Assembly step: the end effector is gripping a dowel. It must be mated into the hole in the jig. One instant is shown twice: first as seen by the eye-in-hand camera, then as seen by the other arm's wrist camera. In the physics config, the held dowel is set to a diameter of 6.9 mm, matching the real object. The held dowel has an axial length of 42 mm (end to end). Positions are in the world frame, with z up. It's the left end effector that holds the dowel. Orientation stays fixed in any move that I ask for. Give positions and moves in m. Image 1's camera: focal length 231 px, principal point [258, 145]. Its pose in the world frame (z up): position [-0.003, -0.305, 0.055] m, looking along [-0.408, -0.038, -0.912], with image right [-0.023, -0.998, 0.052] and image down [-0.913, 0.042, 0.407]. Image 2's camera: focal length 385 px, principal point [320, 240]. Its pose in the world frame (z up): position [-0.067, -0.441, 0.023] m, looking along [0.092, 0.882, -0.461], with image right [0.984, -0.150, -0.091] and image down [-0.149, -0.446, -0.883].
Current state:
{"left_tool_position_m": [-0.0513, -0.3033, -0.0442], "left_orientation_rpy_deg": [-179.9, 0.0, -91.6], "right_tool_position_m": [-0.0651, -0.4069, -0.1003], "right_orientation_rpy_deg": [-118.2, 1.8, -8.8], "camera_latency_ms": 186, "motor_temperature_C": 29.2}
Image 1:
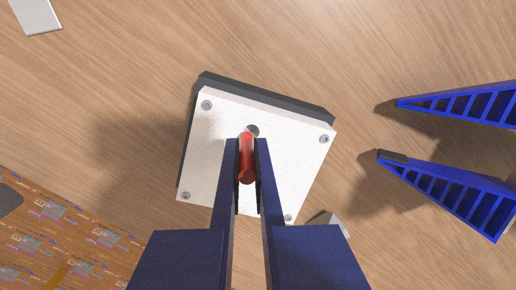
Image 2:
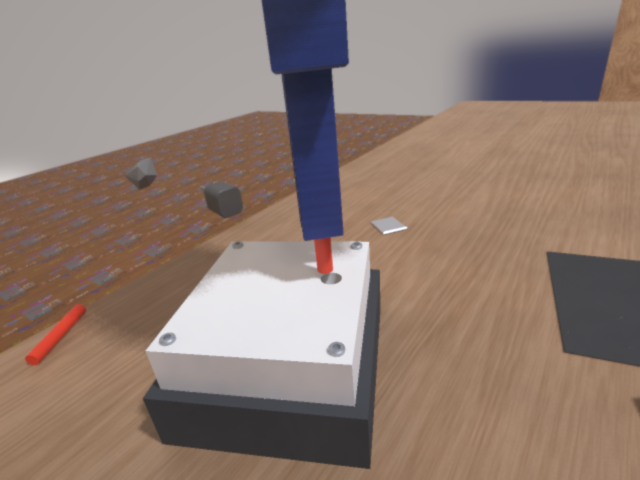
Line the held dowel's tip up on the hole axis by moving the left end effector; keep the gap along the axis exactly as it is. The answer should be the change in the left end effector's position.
[0.0018, -0.0029, 0.0000]
